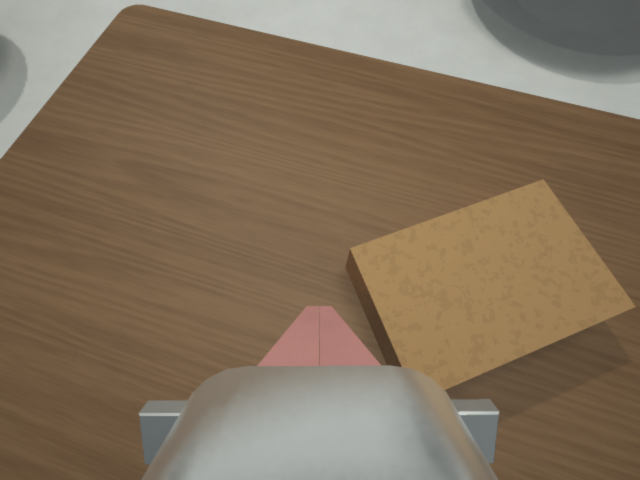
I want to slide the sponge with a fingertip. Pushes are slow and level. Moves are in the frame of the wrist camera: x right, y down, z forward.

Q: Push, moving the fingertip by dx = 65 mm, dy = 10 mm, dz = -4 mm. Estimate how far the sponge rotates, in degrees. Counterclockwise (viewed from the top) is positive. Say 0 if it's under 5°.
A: 20

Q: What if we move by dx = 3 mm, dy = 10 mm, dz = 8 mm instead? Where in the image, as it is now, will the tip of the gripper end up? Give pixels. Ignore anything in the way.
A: [324, 332]
